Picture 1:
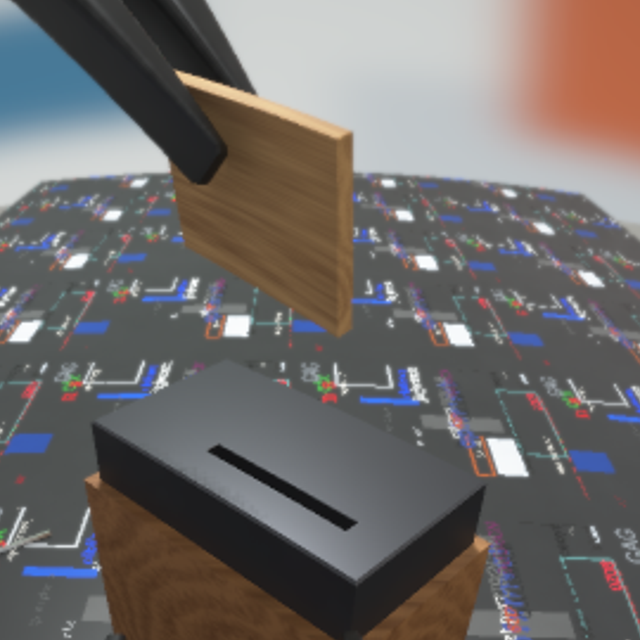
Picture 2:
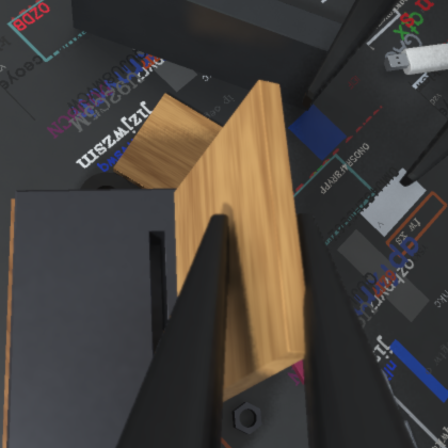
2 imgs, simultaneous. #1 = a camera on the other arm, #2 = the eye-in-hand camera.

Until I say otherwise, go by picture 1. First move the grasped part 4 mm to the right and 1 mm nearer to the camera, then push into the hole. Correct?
No. Swing the grasped part's back end 3° to the right and 17° further from the camera, pivoting on its lower end. Twist it 3° anticlockwise, as seen from its back end. Then make that move, and push it straight in.
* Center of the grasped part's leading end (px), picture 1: [262, 283]
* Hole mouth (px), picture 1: [277, 483]
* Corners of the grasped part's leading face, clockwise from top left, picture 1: [184, 246], [197, 238], [351, 329], [337, 338]
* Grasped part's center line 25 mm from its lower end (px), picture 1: [254, 201]
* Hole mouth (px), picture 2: [159, 314]
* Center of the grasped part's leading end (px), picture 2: [186, 295]
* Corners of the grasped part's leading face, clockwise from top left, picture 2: [174, 192], [191, 195], [200, 414], [180, 414]
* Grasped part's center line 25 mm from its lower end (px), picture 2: [226, 257]
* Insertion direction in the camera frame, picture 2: [-0.17, 0.33, 0.93]
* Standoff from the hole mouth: 63 mm
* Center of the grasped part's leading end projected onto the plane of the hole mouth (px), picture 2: [165, 325]
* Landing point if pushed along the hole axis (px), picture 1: [264, 481]
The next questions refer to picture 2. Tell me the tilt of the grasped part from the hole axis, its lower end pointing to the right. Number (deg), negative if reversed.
-14
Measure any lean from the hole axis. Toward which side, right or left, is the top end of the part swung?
right
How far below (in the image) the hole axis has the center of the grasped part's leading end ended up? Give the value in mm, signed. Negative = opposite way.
4
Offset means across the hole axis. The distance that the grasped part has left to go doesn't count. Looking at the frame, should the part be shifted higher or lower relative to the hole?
Higher
